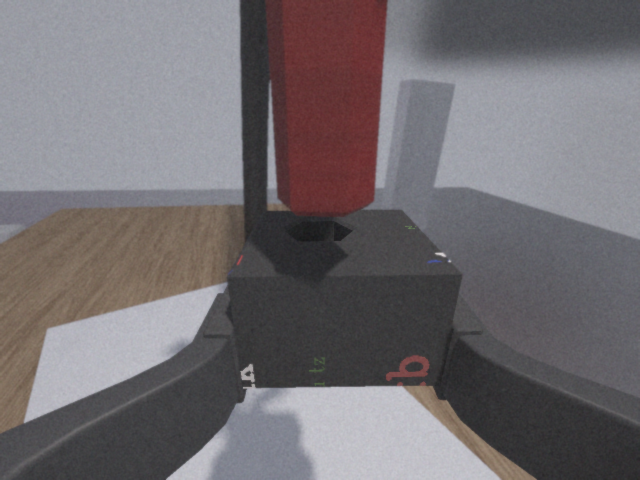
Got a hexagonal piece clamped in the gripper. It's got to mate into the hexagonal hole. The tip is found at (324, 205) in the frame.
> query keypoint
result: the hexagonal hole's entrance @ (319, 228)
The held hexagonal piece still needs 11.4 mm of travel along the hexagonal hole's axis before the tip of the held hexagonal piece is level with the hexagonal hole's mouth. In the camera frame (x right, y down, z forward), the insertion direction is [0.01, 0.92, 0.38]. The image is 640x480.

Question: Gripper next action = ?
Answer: Turn the hexagonal piece 9 deg counterclockwise, as seen from its rear end. Shift the hexagonal piece 1.1 mm left and 19.1 mm farther from the camera. Then slide it straight in.
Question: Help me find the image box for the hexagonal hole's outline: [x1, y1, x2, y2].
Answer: [286, 218, 351, 239]
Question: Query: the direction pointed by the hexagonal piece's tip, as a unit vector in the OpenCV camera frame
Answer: [0.01, 0.93, 0.36]
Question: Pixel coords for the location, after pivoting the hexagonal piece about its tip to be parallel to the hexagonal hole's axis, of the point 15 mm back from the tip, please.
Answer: (324, 109)
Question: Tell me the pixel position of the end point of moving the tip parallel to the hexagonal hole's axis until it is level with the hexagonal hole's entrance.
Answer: (324, 265)
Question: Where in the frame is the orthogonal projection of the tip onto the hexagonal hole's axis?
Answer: (318, 182)
